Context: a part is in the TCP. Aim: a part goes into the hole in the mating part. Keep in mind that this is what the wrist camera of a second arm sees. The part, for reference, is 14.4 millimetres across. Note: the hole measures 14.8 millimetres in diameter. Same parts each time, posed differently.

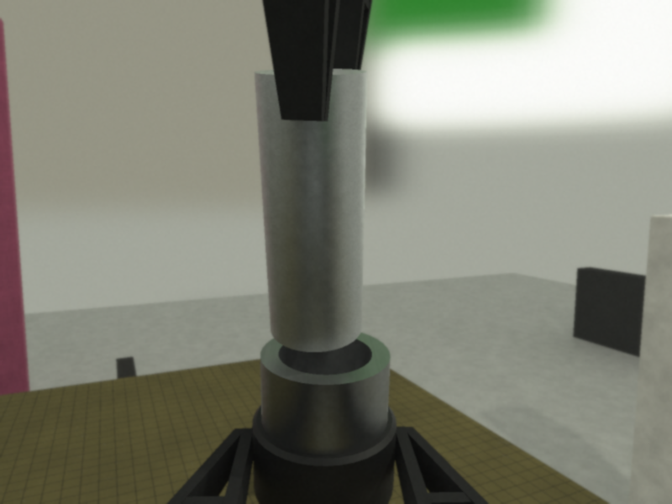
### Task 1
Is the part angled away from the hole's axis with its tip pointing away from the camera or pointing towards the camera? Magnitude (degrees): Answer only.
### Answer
9° away

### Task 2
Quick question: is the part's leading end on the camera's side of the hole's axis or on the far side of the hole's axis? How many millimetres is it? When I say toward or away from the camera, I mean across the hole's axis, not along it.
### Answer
0.8 mm to the far side

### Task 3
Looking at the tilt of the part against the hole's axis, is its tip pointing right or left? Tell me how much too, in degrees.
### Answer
1° right

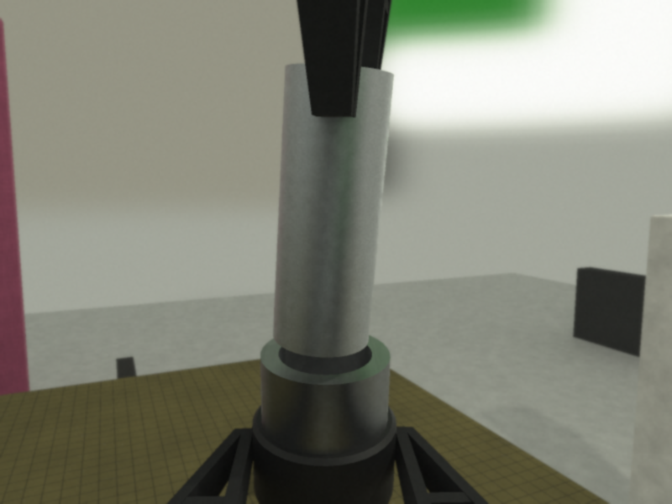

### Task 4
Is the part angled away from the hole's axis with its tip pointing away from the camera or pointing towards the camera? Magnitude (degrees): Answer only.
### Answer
1° away

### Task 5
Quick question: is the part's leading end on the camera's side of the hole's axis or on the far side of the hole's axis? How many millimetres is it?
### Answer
2.8 mm to the camera's side

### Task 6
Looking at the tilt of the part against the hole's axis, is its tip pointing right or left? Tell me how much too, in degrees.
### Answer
3° left

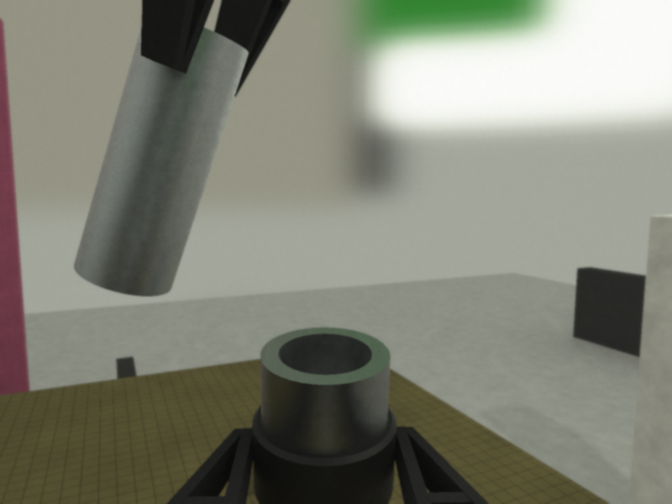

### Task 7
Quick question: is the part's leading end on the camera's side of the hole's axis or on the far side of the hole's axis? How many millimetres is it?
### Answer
8.1 mm to the far side

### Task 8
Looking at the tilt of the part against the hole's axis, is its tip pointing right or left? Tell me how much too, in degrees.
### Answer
20° left

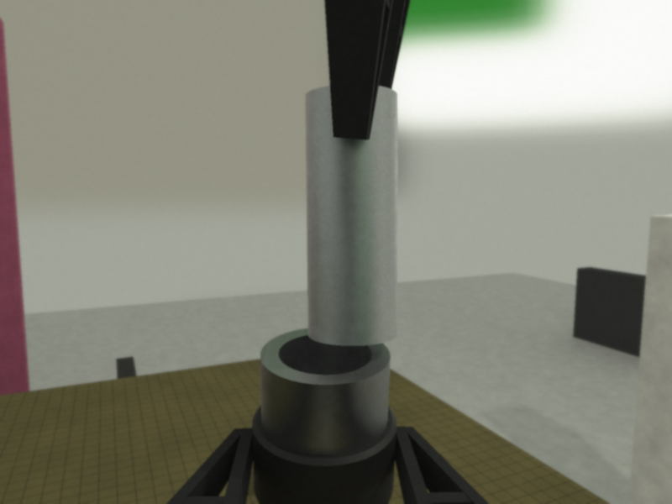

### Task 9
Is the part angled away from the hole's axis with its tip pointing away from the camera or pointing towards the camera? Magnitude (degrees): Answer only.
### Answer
10° towards

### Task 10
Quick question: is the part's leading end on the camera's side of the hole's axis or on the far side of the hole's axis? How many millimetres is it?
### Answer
2.5 mm to the far side

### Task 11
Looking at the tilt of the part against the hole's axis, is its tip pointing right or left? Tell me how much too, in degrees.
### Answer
2° right

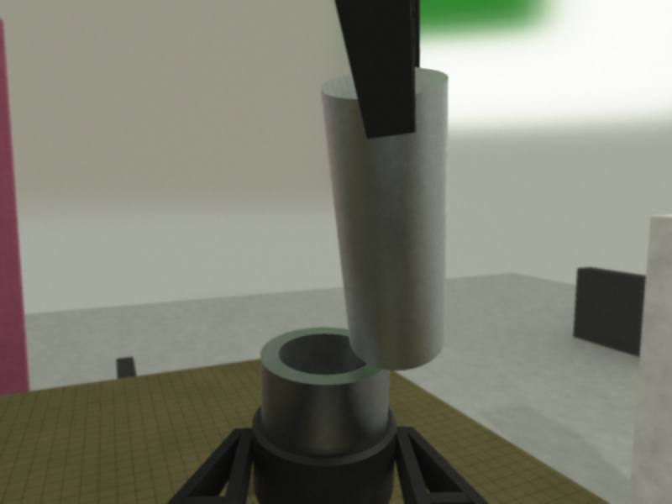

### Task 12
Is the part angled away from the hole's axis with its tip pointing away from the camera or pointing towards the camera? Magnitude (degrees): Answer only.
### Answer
18° away

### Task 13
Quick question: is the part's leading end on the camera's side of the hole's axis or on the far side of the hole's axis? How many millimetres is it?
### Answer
1.5 mm to the camera's side

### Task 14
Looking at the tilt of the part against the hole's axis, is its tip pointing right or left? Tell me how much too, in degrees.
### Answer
6° right
